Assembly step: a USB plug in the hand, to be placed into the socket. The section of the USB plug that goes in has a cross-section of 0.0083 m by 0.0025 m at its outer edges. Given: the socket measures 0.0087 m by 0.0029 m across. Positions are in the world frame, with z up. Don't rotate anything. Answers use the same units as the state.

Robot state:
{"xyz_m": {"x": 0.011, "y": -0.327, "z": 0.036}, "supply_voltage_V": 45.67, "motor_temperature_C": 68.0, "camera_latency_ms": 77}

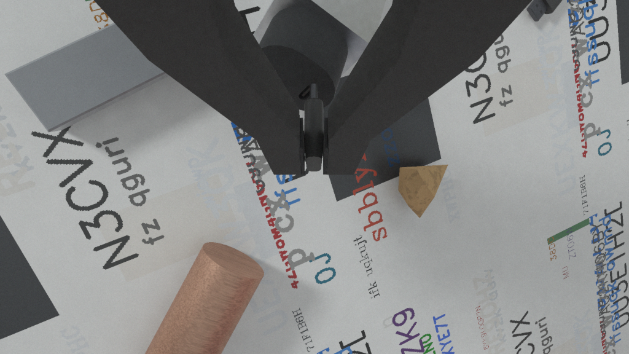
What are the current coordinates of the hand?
{"x": 0.011, "y": -0.327, "z": 0.036}
